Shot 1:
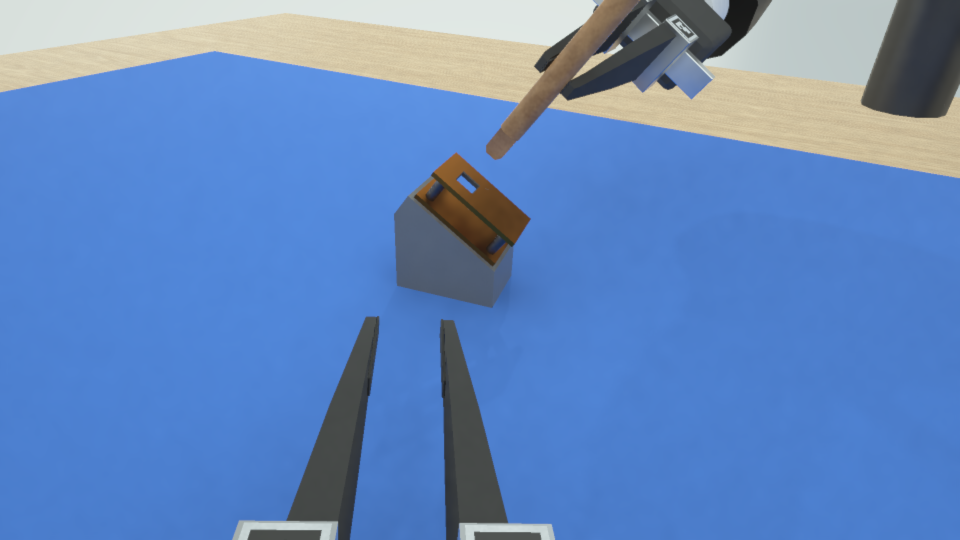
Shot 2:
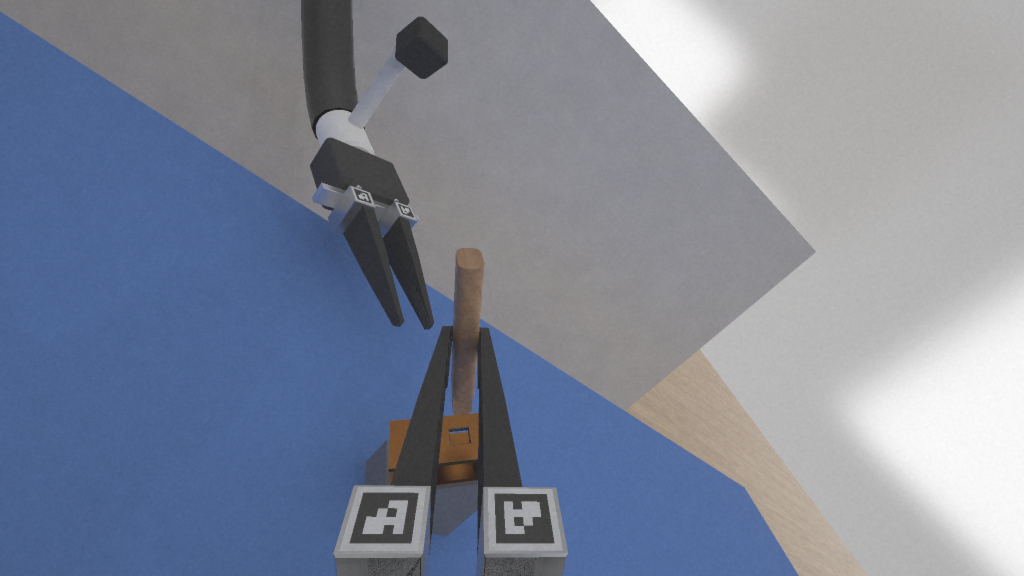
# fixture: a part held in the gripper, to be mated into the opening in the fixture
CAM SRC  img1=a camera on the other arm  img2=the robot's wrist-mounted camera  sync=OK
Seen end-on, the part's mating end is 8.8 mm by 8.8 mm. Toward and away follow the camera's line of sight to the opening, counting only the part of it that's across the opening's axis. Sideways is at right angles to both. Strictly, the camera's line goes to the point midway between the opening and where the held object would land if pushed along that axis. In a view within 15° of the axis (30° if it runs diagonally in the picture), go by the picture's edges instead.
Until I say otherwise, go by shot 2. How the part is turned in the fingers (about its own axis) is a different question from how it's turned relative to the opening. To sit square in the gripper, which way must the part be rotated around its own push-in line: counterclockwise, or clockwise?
It must be rotated clockwise, by 9 degrees.
